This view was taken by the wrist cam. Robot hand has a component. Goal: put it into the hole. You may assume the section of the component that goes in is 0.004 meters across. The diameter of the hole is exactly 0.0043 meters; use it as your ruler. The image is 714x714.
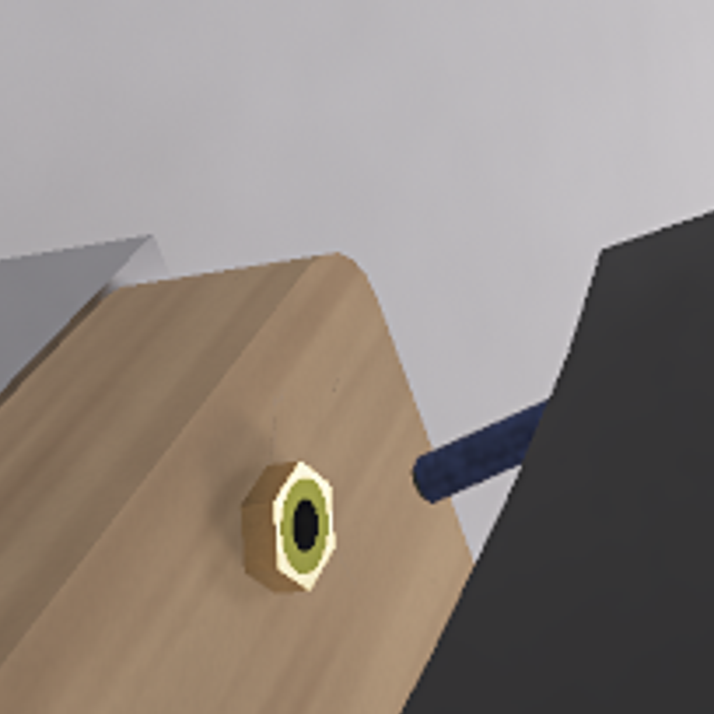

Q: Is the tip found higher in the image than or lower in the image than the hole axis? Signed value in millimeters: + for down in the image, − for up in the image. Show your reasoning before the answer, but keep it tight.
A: Tip at (419, 483), hole at (305, 525)
Gap along the axis ≈ 11.8 mm
Pushed straight in, it lands at (295, 497)
Its miss has a component of 28.8 px up in the image
Scale that way ≈ 12.53 px/mm
Offset = 28.8 / 12.53 = 2.3 mm
Final answer: -2.3

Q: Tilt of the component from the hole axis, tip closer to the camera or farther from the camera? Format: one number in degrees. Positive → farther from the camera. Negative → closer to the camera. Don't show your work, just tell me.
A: -7

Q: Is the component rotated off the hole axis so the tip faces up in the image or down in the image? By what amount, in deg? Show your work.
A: Tip at (419, 483)
10 mm back along its center line: (527, 434)
If it were straight, that would be at (529, 470)
The difference has a component of 35.8 px up in the image
At about 12.82 px/mm, that's 35.8 / 12.82 = 2.8 mm
Its tail end leans asin(2.8 / 10) = 16° that way, so its tip points down in the image
Final answer: Down, 16°
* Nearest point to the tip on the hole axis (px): (428, 511)
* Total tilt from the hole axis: 18°
